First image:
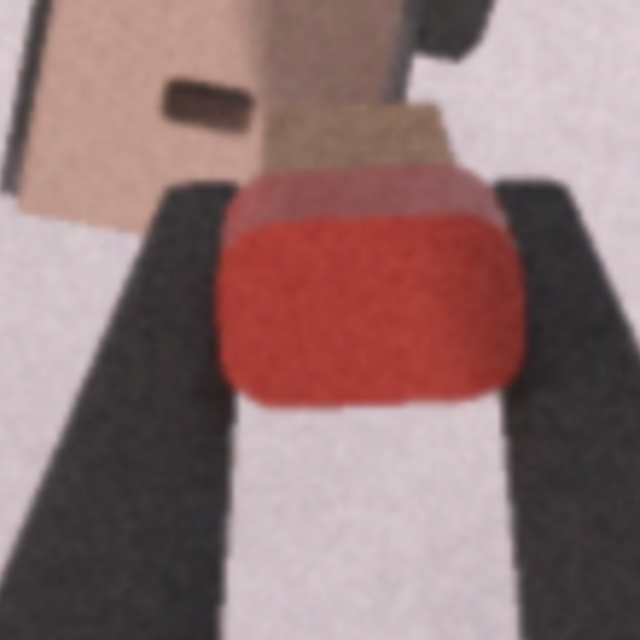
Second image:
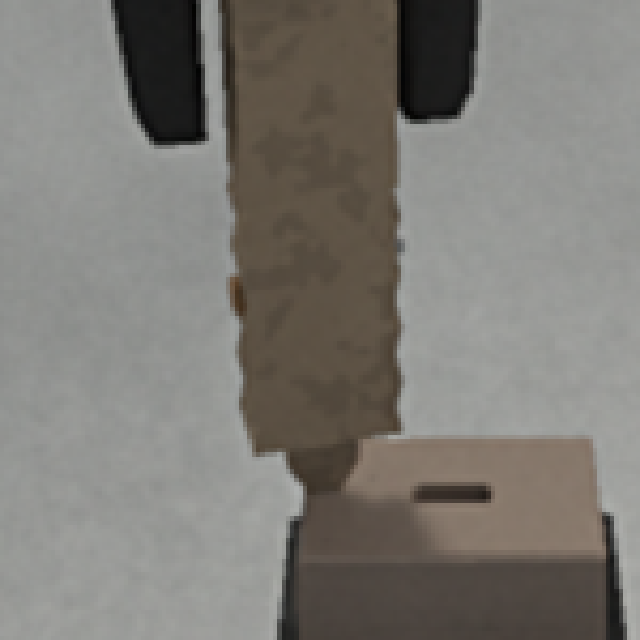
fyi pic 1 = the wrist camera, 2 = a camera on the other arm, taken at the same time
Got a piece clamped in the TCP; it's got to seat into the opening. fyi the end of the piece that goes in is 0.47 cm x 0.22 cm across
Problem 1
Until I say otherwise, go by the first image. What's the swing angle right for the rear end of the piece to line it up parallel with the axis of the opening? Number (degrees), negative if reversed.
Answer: -1

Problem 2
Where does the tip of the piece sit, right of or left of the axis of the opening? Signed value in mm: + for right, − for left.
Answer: +7.9

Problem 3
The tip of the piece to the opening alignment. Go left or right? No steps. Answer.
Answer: left

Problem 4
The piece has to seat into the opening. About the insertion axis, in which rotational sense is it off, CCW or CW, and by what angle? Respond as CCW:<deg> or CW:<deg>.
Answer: CCW:13

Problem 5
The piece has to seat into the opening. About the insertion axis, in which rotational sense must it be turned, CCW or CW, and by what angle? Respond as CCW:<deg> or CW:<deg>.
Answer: CW:13

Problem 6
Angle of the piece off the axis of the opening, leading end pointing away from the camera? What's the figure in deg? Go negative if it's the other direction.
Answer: +11

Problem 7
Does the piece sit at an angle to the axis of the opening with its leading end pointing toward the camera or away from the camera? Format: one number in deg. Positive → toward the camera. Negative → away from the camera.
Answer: -11
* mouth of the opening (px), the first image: x=208, y=106
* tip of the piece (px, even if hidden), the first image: x=351, y=143
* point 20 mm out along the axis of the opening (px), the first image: x=185, y=232
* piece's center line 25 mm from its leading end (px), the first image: x=359, y=208
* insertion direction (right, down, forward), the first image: [0.02, -0.18, 0.98]
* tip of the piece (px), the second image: x=323, y=487
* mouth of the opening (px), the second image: x=451, y=493
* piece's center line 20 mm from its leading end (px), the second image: x=313, y=221
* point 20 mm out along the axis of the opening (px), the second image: x=449, y=196
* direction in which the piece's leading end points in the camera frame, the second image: [-0.02, 0.83, 0.55]
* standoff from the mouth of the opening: 0.3 mm
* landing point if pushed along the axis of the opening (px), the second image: x=323, y=490
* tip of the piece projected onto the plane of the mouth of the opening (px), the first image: x=351, y=142
